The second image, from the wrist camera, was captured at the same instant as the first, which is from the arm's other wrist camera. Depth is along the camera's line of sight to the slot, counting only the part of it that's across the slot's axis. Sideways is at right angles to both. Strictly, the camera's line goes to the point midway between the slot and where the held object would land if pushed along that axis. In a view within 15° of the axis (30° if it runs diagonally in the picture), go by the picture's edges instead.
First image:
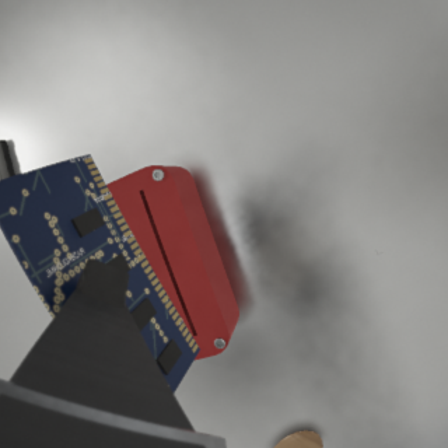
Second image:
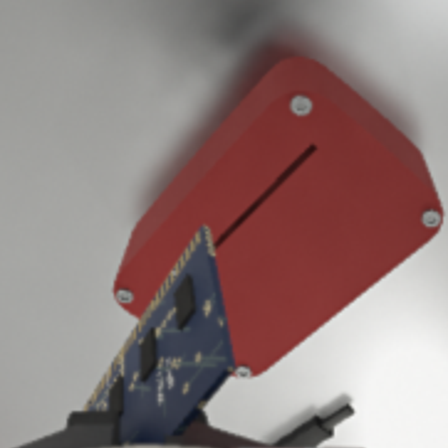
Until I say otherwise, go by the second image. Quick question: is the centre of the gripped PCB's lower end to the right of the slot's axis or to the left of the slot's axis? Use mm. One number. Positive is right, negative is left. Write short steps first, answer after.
Leading end at (125, 346), slot at (229, 231)
Gap along the axis ≈ 50.0 mm
Pushed straight in, it lands at (161, 226)
Its miss has a component of 67.6 px left
Scale that way ≈ 3.75 px/mm
Offset = 67.6 / 3.75 = 18.0 mm
Final answer: -18.0

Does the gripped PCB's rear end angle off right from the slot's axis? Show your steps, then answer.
Leading end at (125, 346)
20 mm back along its center line: (126, 414)
If it were straight, that would be at (106, 413)
The difference has a component of 20.2 px right
At about 5.14 px/mm, that's 20.2 / 5.14 = 3.9 mm
Its rear end leans asin(3.9 / 20) = 11° that way, so its leading end points left
Final answer: yes

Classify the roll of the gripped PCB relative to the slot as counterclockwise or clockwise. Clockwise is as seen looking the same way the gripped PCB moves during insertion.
counterclockwise

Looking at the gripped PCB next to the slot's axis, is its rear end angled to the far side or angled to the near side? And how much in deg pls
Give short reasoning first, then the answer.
If it were straight, the gripped PCB would be seen about 43° from end-on
It's seen about 42° from end-on
Its rear end leans 43 - 42 = 1° to the near side, so its leading end points to the far side
Final answer: 1° to the near side

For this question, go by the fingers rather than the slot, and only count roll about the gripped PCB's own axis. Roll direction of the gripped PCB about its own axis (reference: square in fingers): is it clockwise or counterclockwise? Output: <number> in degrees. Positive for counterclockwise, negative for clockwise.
-27

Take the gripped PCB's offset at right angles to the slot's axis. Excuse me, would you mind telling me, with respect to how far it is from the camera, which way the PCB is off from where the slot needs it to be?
Too far from the camera

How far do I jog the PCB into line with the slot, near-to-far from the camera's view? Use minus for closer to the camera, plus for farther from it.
-3.2 mm
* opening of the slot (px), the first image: (167, 264)
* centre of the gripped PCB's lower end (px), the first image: (143, 256)
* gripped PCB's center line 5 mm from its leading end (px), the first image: (134, 262)
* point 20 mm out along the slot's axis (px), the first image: (150, 277)
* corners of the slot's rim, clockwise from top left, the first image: (139, 193), (143, 191), (196, 333), (192, 334)
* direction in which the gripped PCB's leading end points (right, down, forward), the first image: [0.21, -0.46, 0.86]
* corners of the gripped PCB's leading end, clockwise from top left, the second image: (198, 229), (205, 232), (71, 436), (65, 435)
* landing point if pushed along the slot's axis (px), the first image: (190, 230)

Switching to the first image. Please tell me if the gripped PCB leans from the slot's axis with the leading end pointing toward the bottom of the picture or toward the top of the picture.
up

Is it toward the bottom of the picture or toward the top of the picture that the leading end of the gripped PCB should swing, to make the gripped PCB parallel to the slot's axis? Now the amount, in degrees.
4° down
